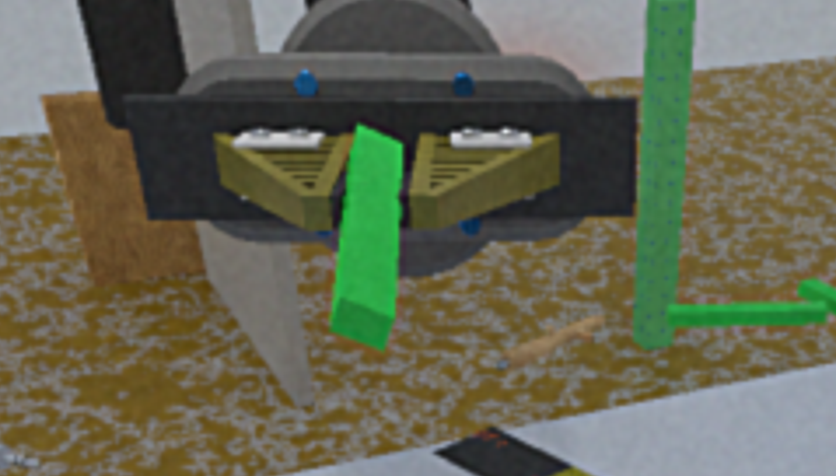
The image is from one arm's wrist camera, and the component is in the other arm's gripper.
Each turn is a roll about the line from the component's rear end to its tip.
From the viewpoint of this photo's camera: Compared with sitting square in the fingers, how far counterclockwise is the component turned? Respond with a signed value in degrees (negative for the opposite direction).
-23.4
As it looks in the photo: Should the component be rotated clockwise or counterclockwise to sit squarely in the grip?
Counterclockwise
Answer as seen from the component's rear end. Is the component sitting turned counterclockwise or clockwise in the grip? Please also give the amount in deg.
Counterclockwise, 23.4 degrees
